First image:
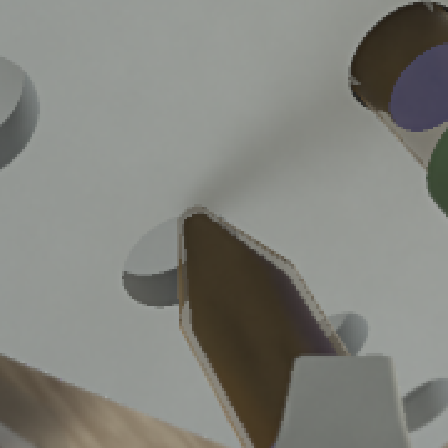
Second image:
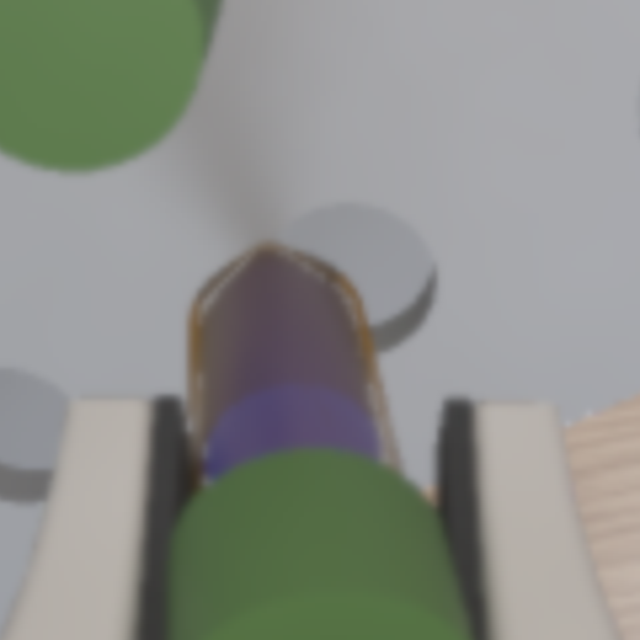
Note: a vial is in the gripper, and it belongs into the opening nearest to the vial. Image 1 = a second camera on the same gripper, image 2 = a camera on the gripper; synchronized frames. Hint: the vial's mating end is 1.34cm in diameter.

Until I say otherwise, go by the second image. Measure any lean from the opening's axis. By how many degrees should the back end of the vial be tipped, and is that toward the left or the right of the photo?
7°, toward the left.
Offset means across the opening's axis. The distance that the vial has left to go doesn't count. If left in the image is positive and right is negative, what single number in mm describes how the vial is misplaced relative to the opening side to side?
+6.8 mm
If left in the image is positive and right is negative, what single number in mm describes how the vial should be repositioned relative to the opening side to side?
-6.8 mm
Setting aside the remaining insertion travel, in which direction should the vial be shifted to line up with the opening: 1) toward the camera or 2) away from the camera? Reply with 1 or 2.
2
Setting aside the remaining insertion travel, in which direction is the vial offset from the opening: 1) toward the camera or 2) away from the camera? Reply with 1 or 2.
1
